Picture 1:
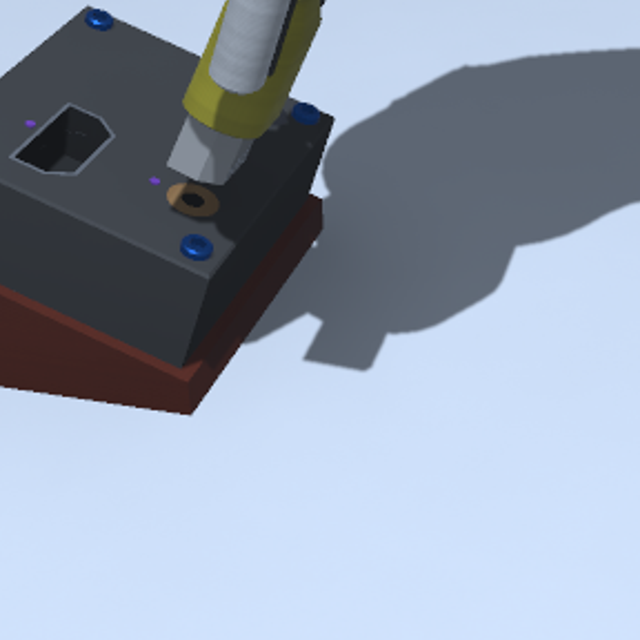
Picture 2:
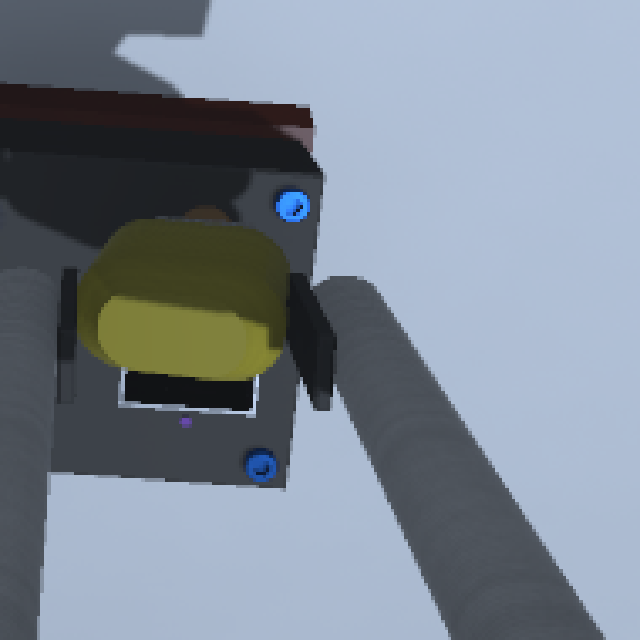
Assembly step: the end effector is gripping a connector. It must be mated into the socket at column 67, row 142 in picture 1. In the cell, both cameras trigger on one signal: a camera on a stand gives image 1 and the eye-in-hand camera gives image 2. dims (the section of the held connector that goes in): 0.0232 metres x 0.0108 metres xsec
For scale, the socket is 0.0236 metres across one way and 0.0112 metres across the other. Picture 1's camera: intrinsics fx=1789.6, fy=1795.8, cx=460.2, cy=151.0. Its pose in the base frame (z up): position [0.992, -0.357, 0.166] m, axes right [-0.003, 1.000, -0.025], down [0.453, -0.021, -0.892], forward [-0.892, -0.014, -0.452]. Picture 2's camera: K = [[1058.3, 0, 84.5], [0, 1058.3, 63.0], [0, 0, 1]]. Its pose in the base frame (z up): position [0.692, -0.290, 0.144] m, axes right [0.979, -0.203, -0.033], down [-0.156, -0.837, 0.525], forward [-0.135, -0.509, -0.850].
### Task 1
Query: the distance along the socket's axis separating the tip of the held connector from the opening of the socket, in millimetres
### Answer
9.0 mm
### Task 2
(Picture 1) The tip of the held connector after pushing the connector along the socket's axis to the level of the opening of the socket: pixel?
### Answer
(197, 197)
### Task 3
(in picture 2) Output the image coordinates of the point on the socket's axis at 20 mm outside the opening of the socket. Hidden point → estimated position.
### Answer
(201, 437)
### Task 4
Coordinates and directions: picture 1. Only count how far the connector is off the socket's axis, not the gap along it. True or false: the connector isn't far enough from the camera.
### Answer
True
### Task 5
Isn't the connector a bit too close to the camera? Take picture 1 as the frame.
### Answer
Yes
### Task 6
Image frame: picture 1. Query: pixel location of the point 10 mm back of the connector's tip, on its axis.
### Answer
(228, 117)
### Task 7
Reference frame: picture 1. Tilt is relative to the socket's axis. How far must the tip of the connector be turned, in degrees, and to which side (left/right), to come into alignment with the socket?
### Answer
7 degrees, right
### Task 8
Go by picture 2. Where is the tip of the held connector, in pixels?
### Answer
(203, 250)
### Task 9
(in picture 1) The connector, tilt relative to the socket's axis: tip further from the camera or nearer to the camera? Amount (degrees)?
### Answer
nearer, 11°
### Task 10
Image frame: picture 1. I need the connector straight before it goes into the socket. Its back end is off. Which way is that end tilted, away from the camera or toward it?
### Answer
Away from the camera.
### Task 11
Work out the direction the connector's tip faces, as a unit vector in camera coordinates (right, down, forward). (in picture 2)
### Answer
[0.22, -0.12, 0.97]
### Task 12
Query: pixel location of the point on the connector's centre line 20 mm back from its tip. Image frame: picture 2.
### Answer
(188, 288)
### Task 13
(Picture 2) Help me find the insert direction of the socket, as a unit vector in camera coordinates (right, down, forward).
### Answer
[0.01, -0.19, 0.98]
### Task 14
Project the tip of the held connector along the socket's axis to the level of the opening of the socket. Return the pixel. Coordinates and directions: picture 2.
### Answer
(198, 231)
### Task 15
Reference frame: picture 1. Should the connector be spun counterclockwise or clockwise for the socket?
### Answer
Clockwise
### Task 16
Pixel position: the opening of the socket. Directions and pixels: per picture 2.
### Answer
(190, 378)
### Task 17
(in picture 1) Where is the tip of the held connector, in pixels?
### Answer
(208, 161)
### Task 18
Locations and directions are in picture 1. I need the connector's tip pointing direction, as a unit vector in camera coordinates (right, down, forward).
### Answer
[-0.42, 0.85, 0.32]
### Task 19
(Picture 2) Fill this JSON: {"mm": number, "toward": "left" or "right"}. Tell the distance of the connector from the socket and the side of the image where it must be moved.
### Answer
{"mm": 7.2, "toward": "left"}
